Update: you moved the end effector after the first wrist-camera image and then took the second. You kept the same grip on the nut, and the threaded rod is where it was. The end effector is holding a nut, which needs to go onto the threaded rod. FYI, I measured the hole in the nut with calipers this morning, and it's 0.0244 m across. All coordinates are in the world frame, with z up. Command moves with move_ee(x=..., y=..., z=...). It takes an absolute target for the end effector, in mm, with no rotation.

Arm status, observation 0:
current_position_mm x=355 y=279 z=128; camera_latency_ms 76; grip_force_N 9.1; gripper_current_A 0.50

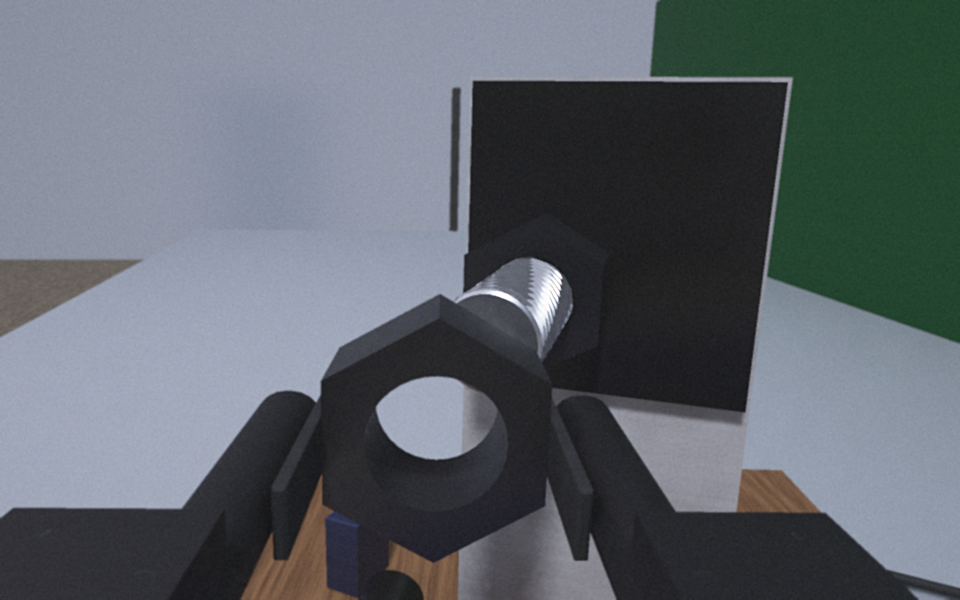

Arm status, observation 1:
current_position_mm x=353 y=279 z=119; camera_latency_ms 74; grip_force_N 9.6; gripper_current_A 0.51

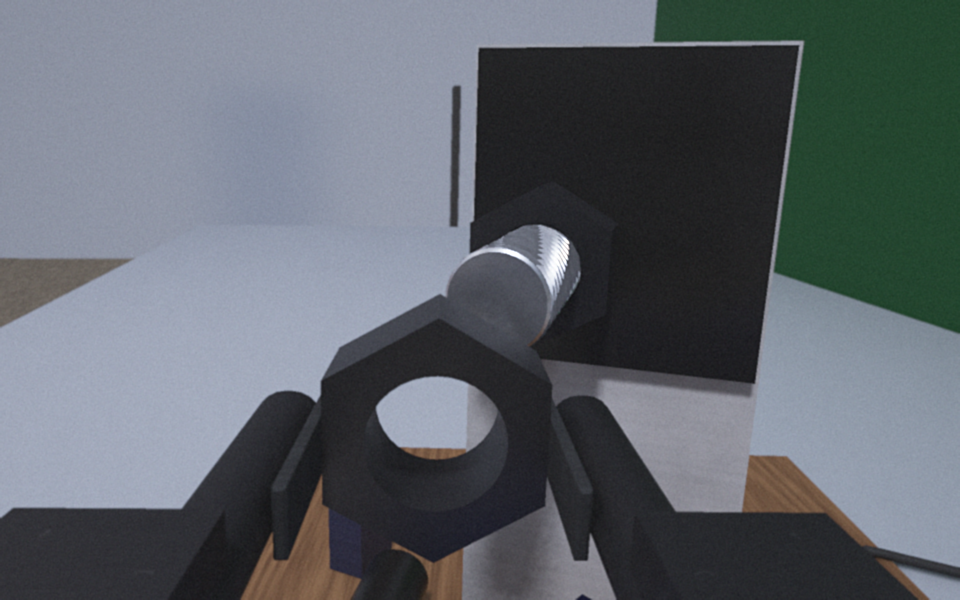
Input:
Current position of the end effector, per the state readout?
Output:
x=353 y=279 z=119
